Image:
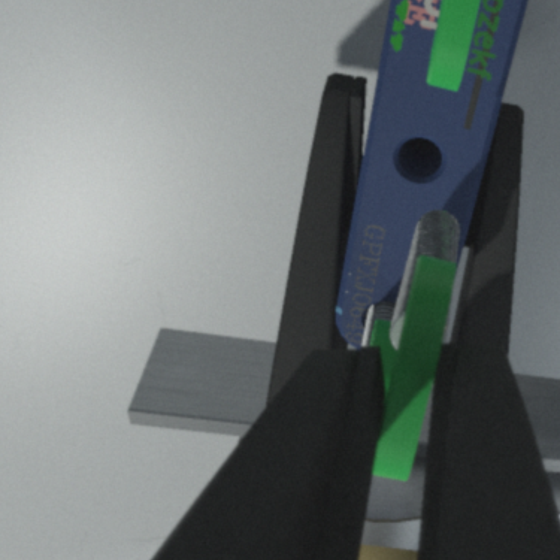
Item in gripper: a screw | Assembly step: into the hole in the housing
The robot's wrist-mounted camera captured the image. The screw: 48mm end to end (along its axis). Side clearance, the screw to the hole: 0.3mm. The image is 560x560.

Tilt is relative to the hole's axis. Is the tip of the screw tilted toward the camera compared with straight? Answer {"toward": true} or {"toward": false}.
{"toward": false}
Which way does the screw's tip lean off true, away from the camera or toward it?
Away
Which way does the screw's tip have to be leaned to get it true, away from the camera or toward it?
Toward
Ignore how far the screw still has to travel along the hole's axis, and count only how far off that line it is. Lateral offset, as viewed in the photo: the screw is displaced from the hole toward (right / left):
Right
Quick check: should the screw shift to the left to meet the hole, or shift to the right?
It should shift to the left.
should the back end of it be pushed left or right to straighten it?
right
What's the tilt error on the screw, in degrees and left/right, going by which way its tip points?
2° right
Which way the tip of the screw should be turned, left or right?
It should be turned to the left.
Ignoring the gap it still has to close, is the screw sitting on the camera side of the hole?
No
